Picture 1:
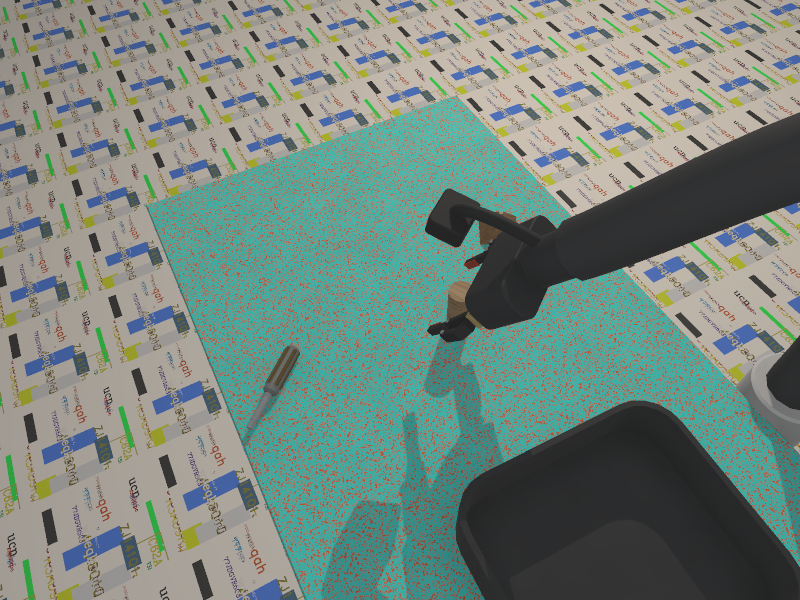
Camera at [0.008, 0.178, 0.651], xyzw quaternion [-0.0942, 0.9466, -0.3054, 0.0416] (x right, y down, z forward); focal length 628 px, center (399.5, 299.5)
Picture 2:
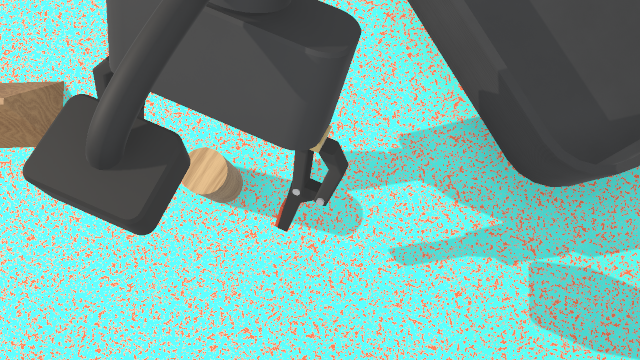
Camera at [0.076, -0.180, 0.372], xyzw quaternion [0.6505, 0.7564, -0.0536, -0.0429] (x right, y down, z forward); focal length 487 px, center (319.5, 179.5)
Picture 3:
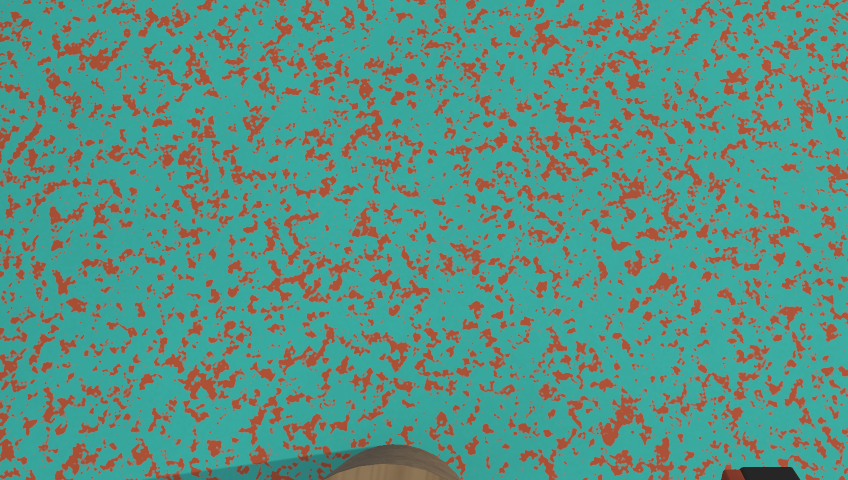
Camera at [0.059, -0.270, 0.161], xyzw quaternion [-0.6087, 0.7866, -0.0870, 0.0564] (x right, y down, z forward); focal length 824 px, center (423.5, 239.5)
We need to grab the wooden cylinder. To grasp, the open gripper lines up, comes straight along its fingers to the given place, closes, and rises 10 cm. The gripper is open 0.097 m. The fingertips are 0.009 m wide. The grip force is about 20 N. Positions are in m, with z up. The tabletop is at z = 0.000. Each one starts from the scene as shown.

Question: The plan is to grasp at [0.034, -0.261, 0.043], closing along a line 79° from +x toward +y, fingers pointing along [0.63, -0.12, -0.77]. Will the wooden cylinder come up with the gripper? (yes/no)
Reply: yes

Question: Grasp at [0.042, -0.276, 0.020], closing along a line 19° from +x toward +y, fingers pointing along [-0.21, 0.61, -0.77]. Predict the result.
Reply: A finger catches its edge, and pushes it aside.

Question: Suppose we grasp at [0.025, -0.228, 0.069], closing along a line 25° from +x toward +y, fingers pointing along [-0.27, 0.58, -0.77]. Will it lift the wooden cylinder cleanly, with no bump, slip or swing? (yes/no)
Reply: no

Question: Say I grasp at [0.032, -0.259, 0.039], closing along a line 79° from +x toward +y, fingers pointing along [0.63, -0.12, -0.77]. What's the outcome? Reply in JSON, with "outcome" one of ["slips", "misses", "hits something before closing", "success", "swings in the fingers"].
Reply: {"outcome": "success"}

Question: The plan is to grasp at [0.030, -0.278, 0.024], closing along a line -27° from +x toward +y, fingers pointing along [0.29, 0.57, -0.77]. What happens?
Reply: A finger catches its edge, and pushes it aside.

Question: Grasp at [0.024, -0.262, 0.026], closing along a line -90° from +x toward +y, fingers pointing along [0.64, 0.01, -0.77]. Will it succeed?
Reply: No.
